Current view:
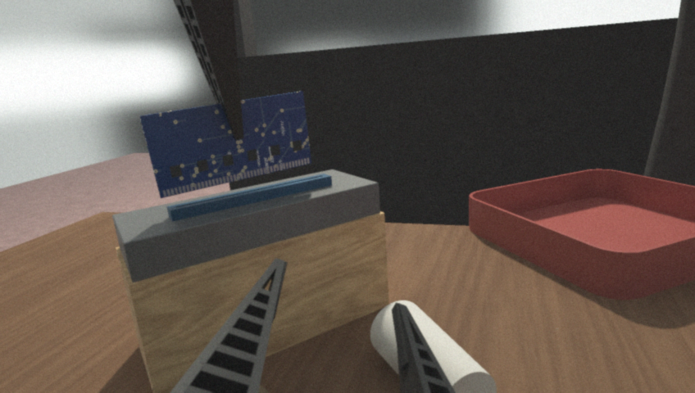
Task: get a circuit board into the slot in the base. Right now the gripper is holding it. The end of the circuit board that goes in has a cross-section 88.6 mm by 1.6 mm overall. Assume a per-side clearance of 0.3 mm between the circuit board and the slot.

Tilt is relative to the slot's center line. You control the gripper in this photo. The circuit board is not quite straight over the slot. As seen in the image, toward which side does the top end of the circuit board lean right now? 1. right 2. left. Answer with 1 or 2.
2

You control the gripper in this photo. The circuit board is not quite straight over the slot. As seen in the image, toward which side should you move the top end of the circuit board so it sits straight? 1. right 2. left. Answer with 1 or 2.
1

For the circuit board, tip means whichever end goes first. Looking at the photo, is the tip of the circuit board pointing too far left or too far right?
It's pointing too far right.

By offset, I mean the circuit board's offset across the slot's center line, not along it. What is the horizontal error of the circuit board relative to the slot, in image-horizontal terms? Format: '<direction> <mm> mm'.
left 7.1 mm

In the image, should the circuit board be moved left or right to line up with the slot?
Right

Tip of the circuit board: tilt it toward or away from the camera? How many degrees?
Toward, 4.3°

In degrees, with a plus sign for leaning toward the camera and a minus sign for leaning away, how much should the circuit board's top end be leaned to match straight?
-4.3°
